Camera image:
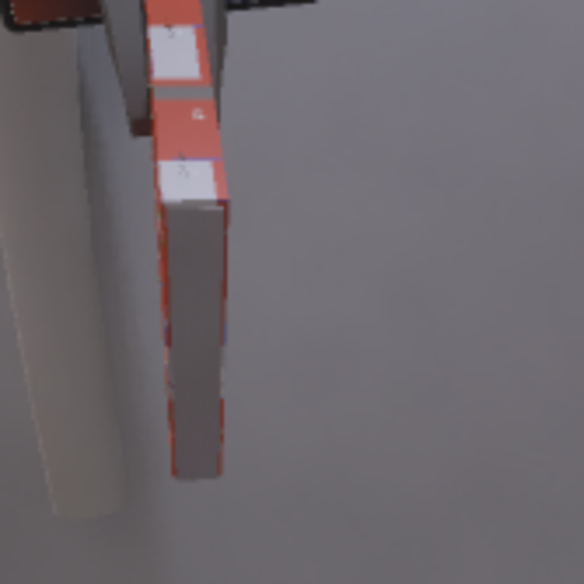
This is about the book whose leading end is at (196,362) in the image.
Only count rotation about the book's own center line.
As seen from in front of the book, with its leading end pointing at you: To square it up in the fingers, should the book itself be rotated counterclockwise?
Yes
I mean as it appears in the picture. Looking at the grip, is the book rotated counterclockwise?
No
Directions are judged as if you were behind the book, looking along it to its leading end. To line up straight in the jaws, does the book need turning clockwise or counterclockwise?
Clockwise
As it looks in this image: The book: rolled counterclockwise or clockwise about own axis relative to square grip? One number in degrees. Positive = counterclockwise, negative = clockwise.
-5.7
